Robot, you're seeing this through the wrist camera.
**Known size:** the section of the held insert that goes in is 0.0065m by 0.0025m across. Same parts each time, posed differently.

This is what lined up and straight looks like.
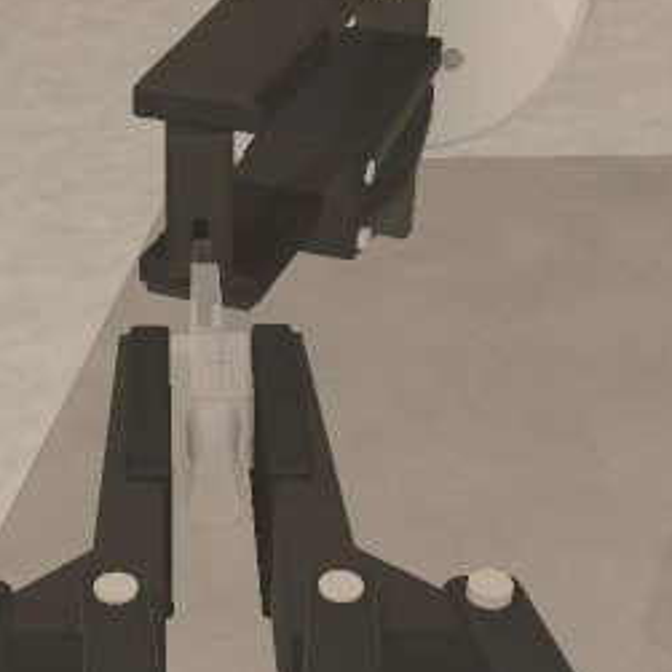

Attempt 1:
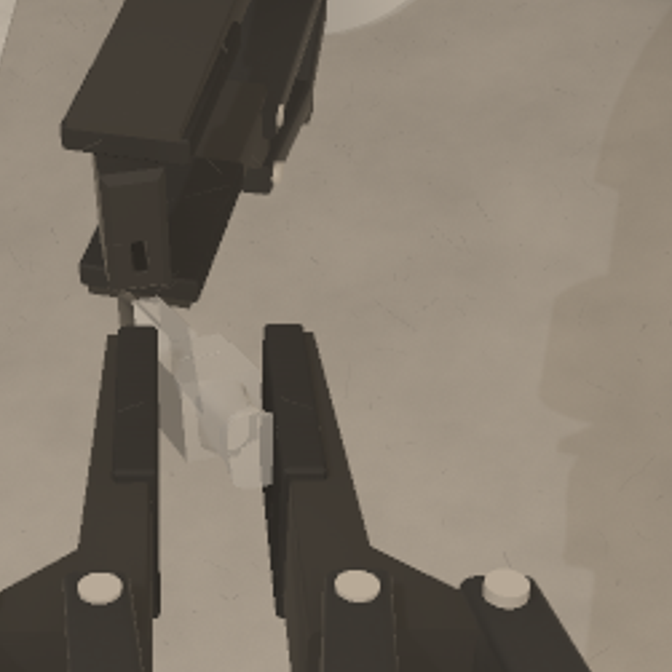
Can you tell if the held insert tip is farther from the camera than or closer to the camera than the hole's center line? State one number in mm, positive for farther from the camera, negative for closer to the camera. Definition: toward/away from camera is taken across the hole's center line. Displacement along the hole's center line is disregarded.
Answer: -3.7
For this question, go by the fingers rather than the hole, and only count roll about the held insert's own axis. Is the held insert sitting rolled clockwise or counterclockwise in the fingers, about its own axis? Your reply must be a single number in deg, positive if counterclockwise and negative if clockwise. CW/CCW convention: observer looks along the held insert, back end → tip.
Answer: 4
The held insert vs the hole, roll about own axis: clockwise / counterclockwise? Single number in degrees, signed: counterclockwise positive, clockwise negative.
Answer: -3
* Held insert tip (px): (125, 311)
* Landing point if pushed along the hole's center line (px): (113, 245)
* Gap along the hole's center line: 17.0 mm

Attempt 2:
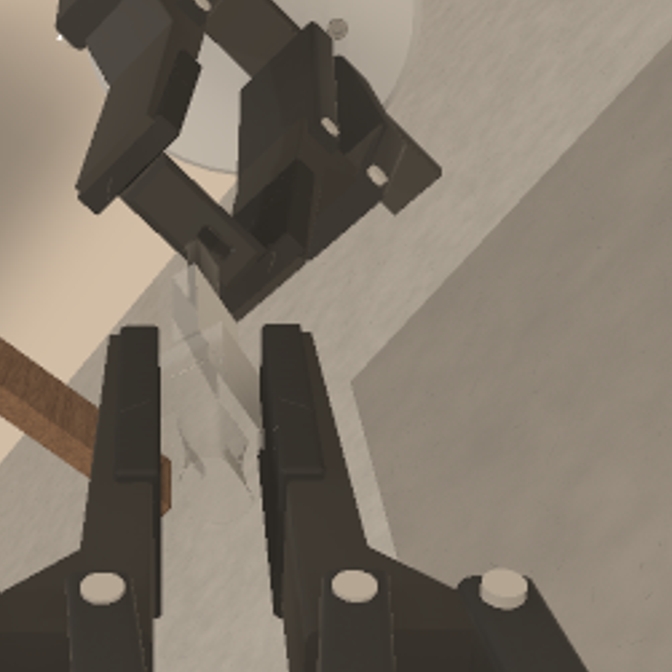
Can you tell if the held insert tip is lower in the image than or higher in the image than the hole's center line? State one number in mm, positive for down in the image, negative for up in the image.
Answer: -0.7
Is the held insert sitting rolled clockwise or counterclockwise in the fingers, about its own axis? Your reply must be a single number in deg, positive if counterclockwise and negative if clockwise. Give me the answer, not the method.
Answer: 32
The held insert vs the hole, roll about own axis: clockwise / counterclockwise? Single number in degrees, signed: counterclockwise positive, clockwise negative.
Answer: -13
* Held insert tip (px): (202, 256)
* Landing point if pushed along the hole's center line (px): (182, 239)
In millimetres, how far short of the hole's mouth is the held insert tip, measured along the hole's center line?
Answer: Unclear when looking along the axis: about 13 to 41 mm. A side view would help.

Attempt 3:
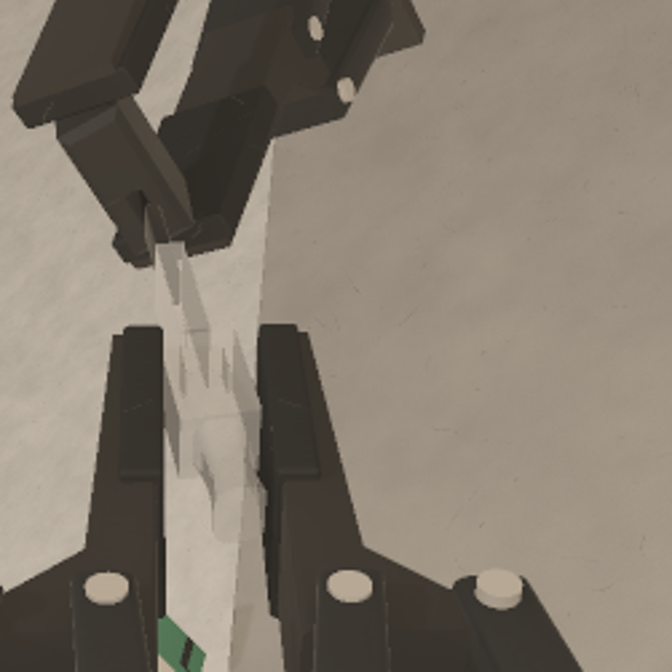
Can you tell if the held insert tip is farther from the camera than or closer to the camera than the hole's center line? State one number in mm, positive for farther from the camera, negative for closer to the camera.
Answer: -1.5
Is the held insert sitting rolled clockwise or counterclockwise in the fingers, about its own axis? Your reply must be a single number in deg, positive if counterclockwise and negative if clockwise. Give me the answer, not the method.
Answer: -1
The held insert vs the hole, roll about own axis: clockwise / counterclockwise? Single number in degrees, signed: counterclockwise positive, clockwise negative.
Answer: -29
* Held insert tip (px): (151, 219)
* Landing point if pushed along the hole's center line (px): (148, 199)
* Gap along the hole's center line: 6.7 mm

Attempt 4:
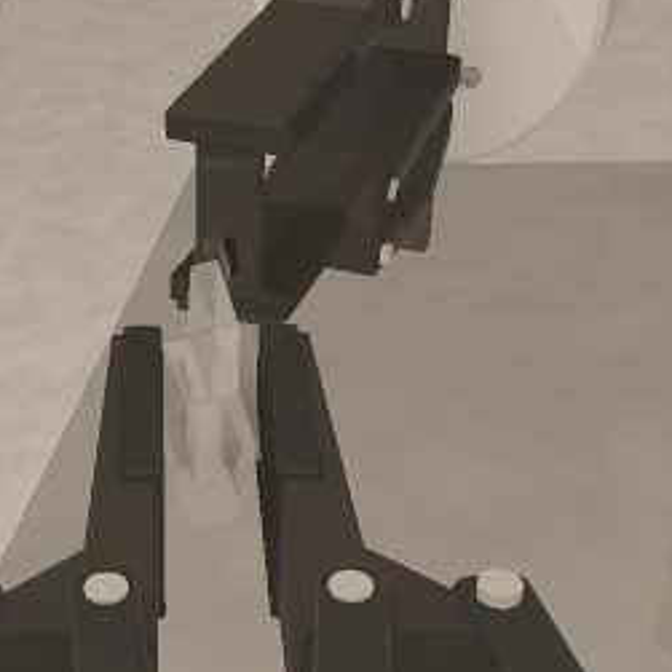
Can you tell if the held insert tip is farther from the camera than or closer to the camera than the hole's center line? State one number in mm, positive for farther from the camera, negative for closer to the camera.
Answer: -6.4
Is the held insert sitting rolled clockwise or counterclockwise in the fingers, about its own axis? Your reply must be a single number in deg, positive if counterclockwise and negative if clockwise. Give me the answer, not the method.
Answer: 17
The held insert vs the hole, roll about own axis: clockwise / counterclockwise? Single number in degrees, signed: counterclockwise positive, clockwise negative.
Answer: 17
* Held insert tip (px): (217, 252)
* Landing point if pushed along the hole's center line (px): (215, 224)
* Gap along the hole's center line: 10.5 mm

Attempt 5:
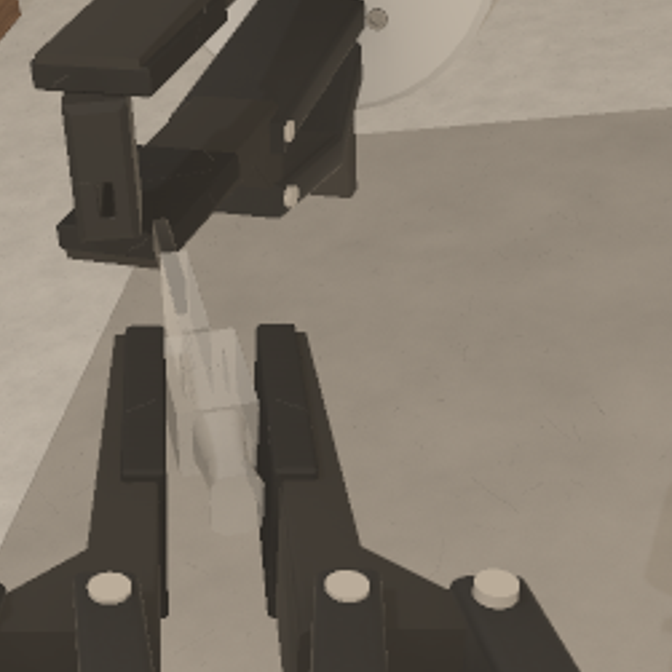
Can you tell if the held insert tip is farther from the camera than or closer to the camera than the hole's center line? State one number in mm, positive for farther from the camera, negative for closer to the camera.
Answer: -3.8
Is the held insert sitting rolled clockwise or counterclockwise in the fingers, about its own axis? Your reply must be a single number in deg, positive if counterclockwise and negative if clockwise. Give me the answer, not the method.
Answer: 3
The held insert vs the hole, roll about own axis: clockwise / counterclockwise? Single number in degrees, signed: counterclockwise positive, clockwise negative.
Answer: -1
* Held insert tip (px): (160, 235)
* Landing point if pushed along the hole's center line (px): (160, 181)
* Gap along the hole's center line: 21.1 mm

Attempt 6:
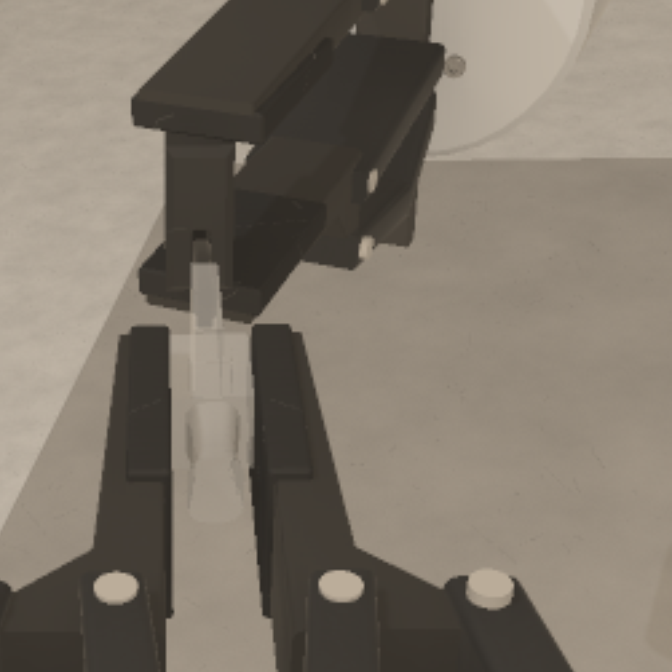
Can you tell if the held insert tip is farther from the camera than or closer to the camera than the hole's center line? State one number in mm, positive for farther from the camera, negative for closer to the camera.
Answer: 0.0
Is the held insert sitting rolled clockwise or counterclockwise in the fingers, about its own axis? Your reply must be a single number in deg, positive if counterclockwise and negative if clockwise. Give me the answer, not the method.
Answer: 0
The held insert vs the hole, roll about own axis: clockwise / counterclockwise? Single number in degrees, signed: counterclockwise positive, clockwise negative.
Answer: 0
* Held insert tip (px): (201, 256)
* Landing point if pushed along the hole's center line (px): (201, 249)
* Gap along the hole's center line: 2.7 mm

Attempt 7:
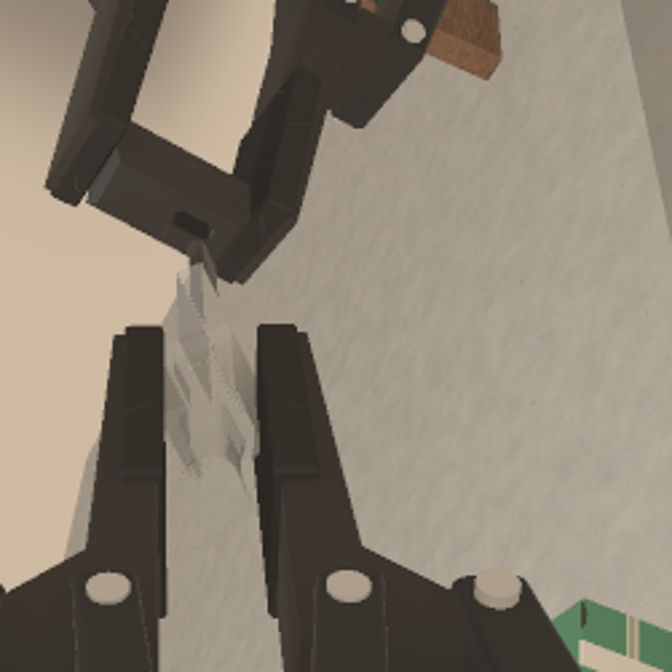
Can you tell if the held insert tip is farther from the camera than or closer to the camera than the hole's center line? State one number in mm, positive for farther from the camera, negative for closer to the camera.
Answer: 0.9
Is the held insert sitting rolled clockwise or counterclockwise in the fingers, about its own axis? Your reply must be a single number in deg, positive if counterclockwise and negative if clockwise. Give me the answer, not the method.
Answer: 23
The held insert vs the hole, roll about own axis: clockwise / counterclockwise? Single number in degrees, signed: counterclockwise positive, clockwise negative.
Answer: -37
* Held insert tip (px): (202, 256)
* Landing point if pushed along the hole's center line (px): (202, 231)
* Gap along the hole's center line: 10.4 mm
